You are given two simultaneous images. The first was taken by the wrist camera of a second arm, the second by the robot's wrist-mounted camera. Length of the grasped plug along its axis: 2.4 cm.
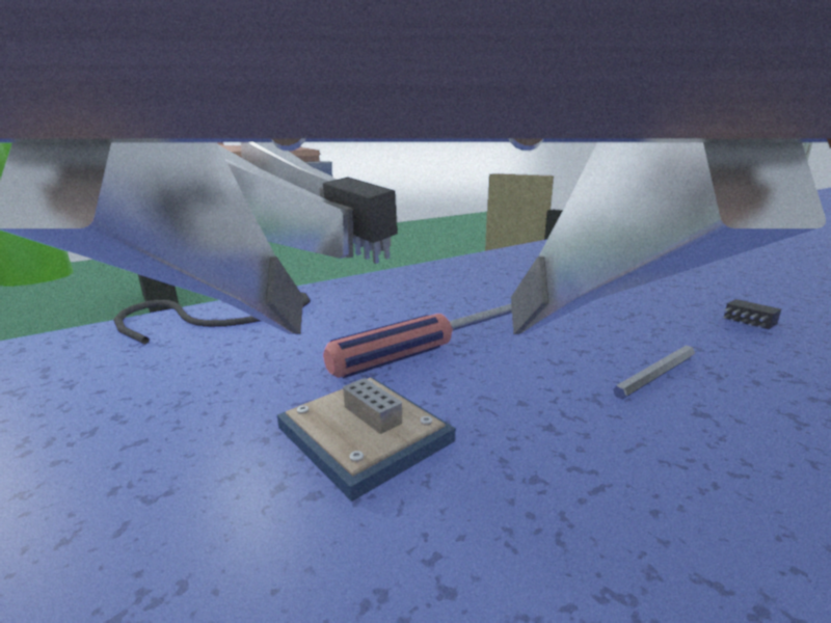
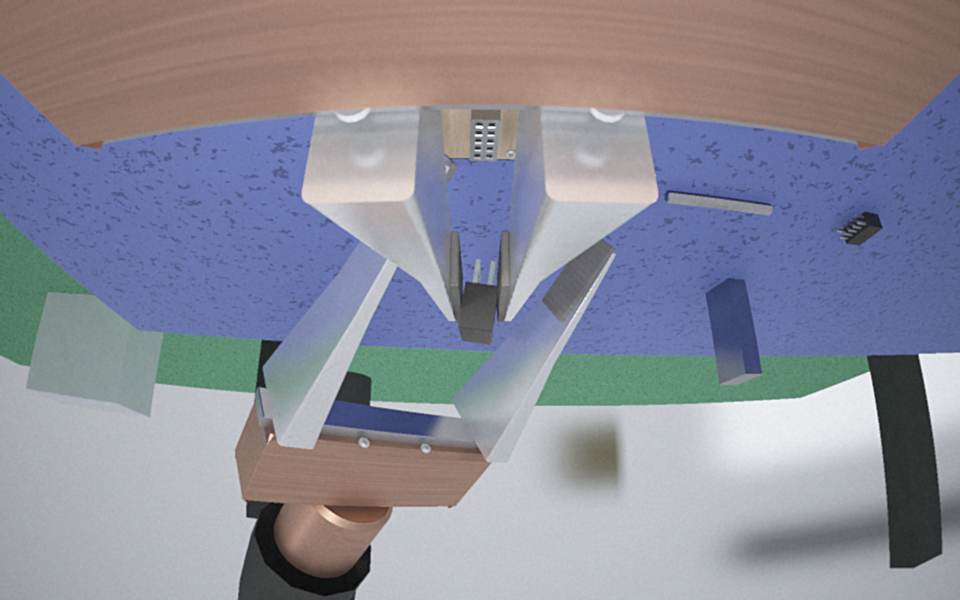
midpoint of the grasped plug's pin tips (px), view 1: [364, 252]
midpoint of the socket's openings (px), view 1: [371, 394]
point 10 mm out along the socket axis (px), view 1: [370, 372]
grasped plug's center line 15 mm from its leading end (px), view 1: [360, 212]
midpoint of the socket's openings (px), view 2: [484, 141]
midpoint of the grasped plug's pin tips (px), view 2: [485, 270]
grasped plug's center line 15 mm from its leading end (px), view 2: [479, 310]
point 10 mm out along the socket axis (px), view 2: [484, 160]
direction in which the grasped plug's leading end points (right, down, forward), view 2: [0.15, -0.96, 0.25]
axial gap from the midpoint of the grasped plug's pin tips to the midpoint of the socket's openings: 60 mm
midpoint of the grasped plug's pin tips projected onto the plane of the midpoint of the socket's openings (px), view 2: [484, 141]
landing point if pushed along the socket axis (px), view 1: [371, 394]

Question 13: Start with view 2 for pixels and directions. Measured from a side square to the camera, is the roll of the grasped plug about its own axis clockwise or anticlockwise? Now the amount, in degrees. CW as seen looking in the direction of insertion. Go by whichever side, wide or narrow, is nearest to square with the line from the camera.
3° anticlockwise

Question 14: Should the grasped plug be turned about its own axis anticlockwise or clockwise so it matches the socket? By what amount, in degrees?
2° clockwise

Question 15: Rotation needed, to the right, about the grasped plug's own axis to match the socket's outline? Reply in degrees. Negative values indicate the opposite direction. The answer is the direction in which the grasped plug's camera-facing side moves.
2

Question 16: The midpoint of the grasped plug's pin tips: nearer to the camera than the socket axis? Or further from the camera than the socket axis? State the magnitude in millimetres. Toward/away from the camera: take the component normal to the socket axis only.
0 mm

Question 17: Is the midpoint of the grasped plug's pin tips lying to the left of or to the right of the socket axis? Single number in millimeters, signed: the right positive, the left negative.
0

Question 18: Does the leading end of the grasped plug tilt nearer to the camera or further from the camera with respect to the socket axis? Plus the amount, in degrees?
8° nearer
